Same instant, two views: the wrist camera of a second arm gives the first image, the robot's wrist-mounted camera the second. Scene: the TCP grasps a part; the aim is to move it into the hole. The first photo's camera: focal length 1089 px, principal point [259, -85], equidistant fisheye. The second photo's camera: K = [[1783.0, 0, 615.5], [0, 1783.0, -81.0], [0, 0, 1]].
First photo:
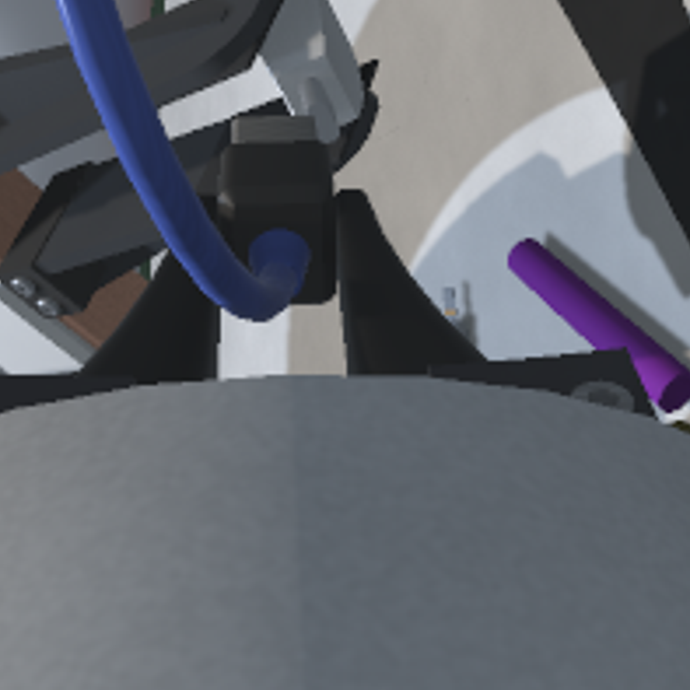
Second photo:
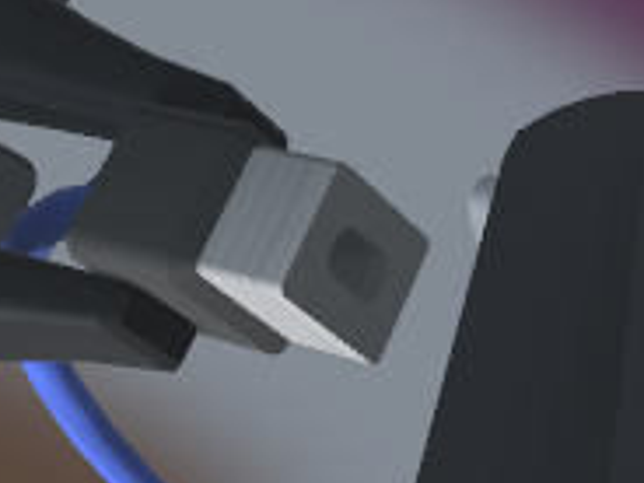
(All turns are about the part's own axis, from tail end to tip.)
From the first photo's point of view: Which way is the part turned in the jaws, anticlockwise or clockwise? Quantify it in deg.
Clockwise, 15 deg
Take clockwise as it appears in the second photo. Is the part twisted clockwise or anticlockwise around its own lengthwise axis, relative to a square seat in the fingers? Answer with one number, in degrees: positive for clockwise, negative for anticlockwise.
-15
